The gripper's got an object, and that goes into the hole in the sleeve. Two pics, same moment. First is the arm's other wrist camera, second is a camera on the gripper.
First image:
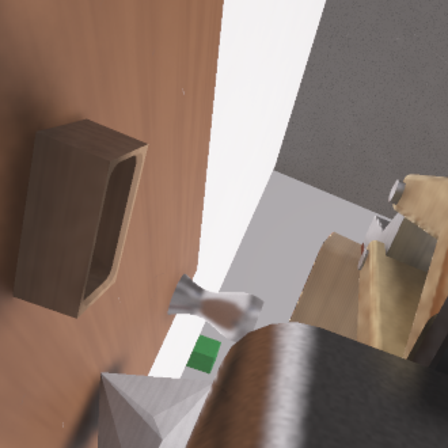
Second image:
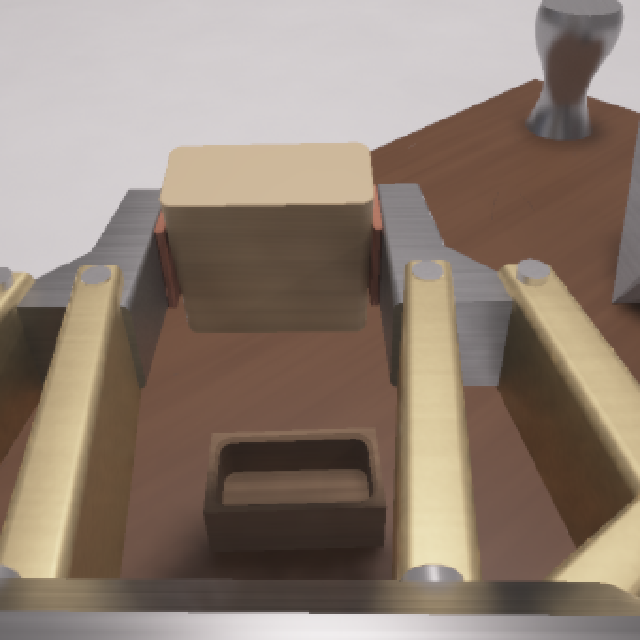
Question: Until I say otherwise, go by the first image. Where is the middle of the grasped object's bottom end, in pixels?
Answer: x=304, y=293
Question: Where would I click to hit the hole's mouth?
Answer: x=113, y=230
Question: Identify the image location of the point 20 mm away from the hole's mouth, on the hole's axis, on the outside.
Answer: x=190, y=259
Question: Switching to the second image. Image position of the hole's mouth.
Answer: x=294, y=468
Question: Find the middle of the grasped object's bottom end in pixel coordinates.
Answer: x=278, y=301
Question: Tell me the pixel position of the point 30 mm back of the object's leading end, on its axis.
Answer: x=269, y=191
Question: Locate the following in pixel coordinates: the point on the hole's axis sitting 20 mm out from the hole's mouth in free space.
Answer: x=290, y=411
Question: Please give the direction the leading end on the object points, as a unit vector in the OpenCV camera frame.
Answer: [0.04, 0.71, 0.70]
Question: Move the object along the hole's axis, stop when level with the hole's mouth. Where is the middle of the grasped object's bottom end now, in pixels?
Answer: x=288, y=460
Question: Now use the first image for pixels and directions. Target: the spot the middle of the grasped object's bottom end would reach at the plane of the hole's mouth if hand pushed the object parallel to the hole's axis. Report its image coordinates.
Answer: x=117, y=222
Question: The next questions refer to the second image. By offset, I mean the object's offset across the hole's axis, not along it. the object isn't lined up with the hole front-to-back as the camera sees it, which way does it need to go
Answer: forward, toward the camera
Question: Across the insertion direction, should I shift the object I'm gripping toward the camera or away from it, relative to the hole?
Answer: I should shift it toward the camera.
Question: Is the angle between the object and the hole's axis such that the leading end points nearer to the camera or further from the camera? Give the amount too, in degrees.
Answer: further, 10.6°
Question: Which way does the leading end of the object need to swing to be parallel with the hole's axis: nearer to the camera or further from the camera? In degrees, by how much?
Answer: nearer, 10.6°
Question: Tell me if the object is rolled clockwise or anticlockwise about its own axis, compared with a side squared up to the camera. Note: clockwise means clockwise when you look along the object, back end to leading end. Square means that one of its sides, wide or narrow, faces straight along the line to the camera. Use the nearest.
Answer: clockwise
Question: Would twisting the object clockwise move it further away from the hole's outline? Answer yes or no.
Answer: Yes
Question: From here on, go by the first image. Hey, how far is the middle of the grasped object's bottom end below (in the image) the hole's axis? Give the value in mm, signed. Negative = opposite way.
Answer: -2.2
